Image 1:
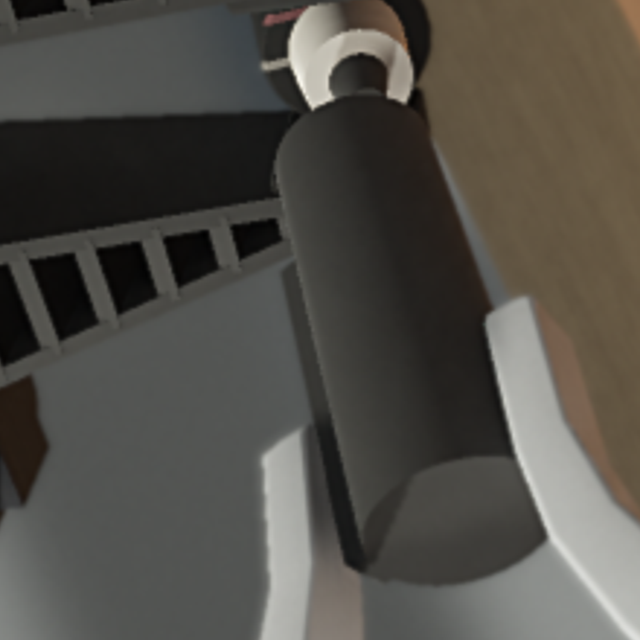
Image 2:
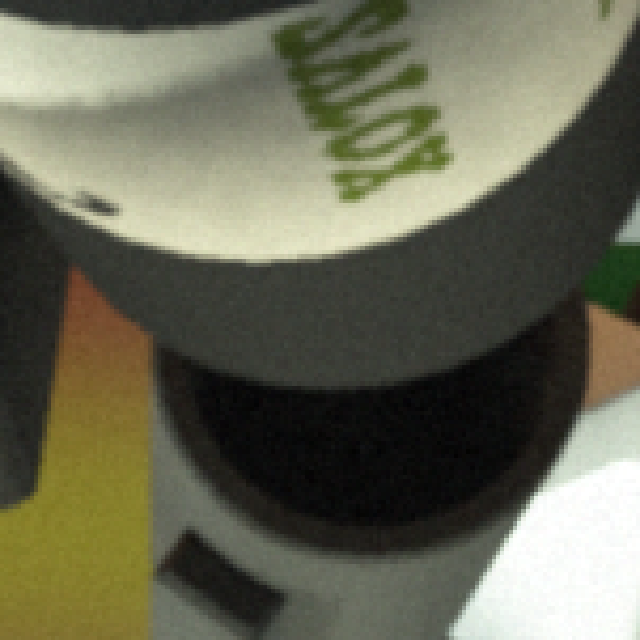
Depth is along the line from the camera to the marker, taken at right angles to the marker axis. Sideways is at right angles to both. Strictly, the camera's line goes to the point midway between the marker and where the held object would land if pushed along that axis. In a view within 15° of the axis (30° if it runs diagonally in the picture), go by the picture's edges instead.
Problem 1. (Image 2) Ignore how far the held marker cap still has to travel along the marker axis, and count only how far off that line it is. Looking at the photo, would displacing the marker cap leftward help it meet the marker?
No

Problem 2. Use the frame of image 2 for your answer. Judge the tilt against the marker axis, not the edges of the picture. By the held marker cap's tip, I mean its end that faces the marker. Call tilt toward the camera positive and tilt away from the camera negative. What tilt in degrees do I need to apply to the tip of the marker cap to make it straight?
-4°

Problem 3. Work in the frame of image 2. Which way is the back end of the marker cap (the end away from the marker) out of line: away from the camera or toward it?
Away from the camera

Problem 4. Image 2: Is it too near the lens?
Yes

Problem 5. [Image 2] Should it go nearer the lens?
No

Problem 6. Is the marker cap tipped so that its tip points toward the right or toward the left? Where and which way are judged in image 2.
Its tip points toward the right.
